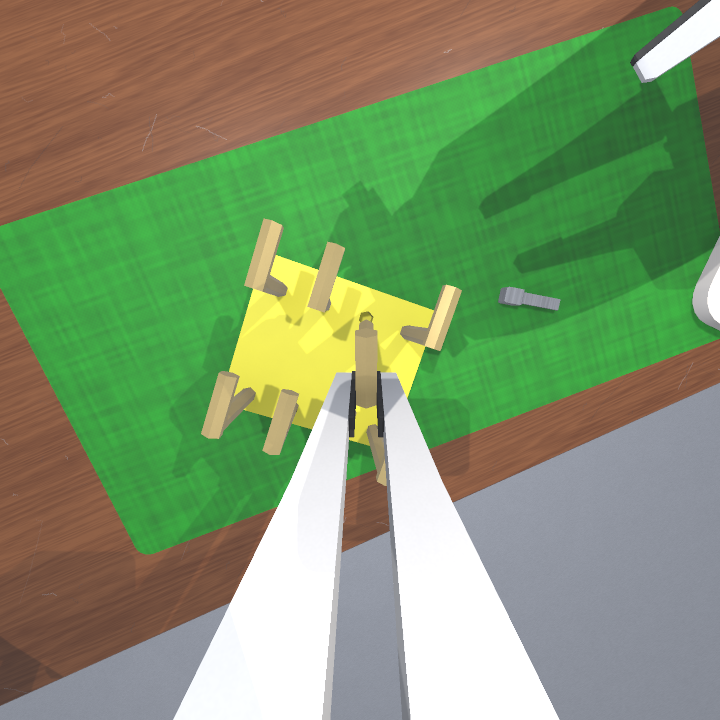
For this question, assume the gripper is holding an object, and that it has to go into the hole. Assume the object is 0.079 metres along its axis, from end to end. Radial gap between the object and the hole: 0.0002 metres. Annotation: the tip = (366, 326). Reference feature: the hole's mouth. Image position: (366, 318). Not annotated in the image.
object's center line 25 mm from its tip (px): (366, 343)
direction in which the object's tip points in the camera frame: [0.00, -0.45, 0.89]

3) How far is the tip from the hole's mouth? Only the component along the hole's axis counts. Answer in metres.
Can't tell exactly when looking along the axis: roughly 0.0010 to 0.0240 m. A look from the side would settle it.
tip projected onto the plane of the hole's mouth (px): (363, 325)
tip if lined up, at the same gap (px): (369, 318)

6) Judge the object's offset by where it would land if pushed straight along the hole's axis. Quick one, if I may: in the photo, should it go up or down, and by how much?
Up, 4.6 mm

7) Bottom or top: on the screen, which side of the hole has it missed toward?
bottom

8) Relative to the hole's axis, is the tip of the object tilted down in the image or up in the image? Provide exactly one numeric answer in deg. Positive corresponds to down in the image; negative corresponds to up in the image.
-19.1

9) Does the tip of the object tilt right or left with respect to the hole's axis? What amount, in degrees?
5.1° right

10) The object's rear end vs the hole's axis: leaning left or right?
left

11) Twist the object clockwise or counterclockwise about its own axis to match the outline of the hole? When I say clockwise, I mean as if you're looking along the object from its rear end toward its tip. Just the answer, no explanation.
clockwise

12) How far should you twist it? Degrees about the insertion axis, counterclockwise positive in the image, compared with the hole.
-19.4
